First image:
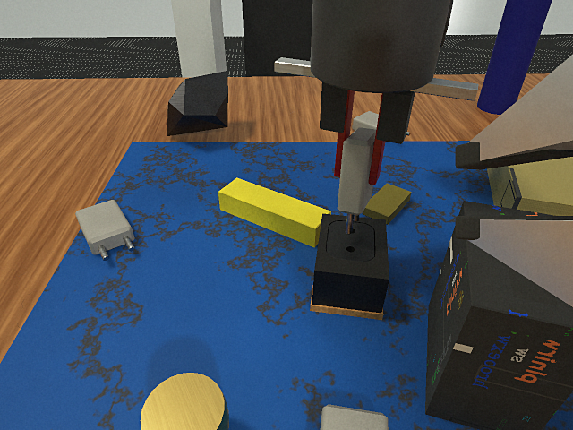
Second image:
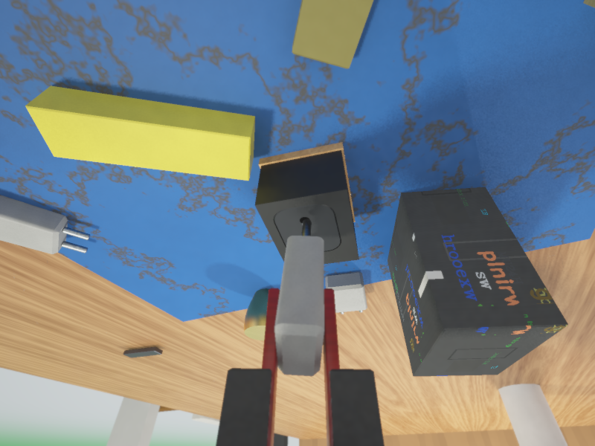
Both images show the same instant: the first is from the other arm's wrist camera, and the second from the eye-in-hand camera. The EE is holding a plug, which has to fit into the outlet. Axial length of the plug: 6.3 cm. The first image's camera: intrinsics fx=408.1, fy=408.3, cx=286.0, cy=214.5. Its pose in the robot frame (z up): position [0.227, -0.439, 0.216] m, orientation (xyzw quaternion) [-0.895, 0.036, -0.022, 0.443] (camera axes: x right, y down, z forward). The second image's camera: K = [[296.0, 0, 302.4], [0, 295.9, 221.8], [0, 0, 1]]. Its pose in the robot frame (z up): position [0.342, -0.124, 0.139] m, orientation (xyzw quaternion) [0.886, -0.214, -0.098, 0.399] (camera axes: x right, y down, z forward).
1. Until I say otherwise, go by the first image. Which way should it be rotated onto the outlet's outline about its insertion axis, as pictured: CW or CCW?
CCW
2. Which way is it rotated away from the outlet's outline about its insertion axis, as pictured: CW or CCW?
CW
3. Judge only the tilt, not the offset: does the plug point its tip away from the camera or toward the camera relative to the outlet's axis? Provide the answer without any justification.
Toward
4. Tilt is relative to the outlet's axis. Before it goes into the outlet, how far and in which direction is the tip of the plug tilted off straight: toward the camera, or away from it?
10° toward the camera
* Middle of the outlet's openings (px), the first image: (350, 239)
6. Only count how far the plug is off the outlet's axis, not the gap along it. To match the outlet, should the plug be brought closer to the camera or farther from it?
Closer
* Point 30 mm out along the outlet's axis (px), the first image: (355, 203)
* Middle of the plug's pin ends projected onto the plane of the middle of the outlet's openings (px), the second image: (306, 225)
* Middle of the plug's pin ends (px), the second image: (306, 236)
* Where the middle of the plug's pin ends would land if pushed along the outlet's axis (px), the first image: (351, 234)
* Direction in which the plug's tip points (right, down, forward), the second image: [0.05, -0.62, 0.78]
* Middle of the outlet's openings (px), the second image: (308, 231)
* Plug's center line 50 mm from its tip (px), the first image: (360, 155)
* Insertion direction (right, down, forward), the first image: [-0.01, 0.80, 0.61]
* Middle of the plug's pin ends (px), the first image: (352, 226)
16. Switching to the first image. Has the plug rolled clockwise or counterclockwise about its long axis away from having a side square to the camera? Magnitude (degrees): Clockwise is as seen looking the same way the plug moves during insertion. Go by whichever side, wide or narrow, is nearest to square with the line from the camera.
Clockwise, 11°
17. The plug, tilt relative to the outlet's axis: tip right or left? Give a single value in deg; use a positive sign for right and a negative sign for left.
+1
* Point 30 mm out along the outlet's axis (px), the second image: (309, 280)
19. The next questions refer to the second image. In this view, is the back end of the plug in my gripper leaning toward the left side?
Yes
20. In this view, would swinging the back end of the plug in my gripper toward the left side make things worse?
Yes
